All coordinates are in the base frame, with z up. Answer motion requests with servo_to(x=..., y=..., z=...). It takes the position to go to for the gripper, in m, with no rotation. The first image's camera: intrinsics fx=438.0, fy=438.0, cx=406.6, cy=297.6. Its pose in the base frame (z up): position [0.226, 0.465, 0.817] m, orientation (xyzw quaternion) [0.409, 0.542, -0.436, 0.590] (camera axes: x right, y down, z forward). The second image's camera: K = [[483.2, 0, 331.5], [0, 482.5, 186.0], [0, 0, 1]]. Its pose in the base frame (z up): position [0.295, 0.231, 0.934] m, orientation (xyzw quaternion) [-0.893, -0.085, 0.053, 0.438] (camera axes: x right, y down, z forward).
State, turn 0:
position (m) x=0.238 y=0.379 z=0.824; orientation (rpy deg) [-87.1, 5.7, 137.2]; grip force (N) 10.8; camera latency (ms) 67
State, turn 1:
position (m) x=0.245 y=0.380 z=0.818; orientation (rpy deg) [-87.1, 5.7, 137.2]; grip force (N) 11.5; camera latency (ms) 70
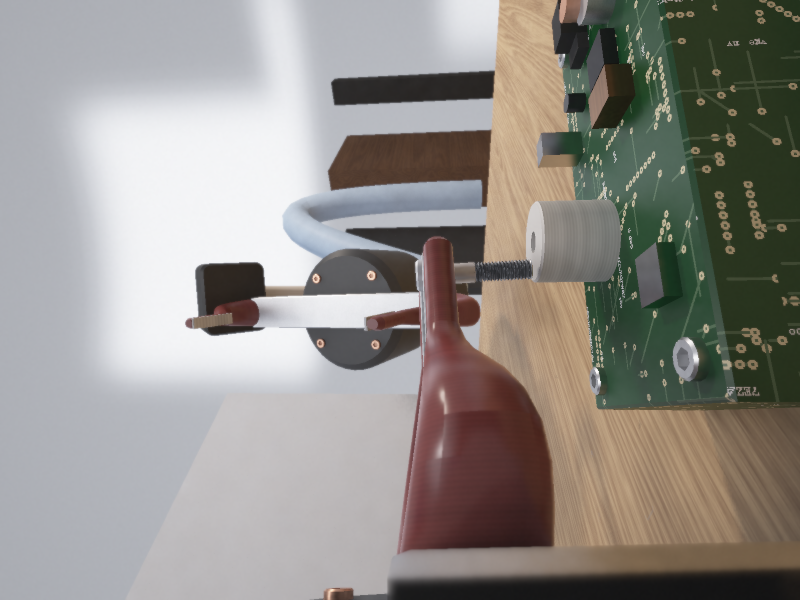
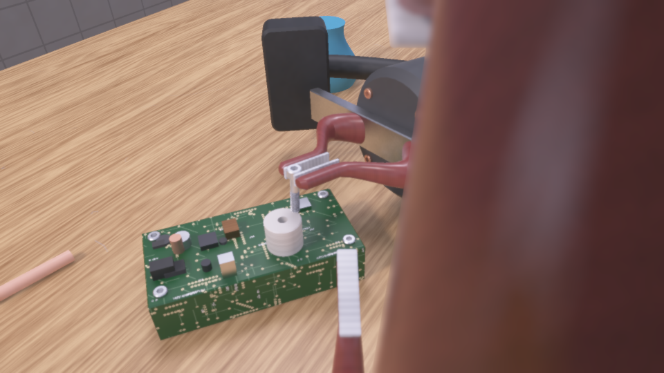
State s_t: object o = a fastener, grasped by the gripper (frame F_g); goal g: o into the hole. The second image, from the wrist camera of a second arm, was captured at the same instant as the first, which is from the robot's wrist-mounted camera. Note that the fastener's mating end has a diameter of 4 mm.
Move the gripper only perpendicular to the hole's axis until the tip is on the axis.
servo_to(x=0.241, y=0.374, z=0.818)
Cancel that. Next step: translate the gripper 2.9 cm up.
servo_to(x=0.245, y=0.380, z=0.847)
